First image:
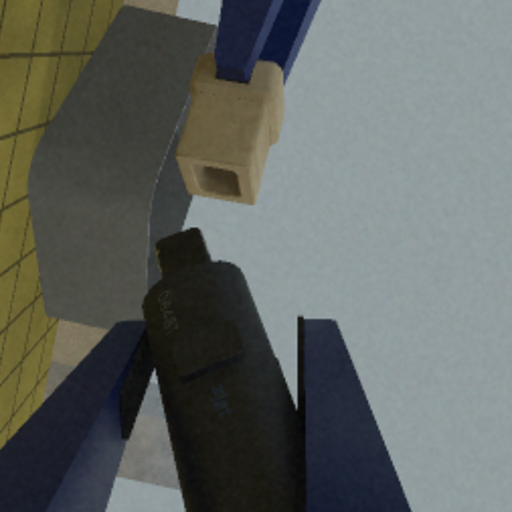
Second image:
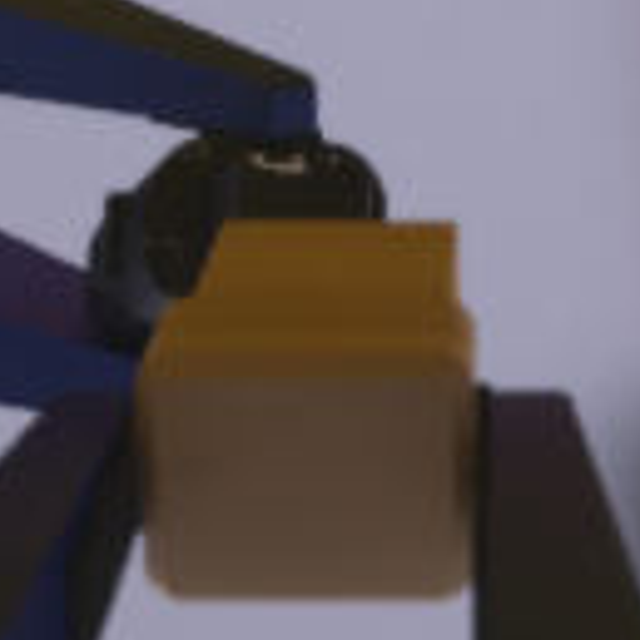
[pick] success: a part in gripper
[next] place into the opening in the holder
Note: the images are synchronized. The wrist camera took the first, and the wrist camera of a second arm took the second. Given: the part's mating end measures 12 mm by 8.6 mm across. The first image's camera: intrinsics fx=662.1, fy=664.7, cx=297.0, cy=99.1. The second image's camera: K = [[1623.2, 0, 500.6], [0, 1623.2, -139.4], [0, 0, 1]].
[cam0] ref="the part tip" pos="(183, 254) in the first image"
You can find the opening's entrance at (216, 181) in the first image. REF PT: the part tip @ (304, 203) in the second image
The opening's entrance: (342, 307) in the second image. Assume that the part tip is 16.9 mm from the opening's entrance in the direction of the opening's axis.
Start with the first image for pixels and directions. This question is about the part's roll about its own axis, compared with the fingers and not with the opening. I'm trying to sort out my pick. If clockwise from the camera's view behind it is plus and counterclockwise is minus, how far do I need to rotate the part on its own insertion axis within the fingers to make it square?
8°
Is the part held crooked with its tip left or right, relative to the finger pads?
left
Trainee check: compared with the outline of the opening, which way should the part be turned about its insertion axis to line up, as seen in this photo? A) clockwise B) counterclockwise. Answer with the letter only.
A
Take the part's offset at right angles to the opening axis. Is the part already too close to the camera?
Yes
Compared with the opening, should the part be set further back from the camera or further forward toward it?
Further back
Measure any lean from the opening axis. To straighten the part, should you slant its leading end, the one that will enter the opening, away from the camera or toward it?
toward
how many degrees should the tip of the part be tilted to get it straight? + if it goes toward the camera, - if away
+30°
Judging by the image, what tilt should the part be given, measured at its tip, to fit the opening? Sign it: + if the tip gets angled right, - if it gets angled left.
24°
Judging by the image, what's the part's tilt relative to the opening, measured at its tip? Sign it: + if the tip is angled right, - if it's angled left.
-24°
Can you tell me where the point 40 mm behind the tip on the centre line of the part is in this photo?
(249, 473)
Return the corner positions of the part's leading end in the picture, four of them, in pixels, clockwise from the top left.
(153, 241), (198, 224), (212, 265), (170, 282)
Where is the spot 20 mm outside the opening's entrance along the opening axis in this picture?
(188, 280)
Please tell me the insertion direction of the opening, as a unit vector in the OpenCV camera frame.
[0.19, -0.83, 0.52]
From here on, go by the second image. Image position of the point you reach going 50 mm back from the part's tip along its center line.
(195, 269)
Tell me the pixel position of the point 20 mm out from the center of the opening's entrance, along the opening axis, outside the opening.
(363, 200)
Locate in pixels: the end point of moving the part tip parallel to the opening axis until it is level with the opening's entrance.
(277, 294)
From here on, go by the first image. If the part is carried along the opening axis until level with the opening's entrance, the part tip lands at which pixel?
(208, 169)
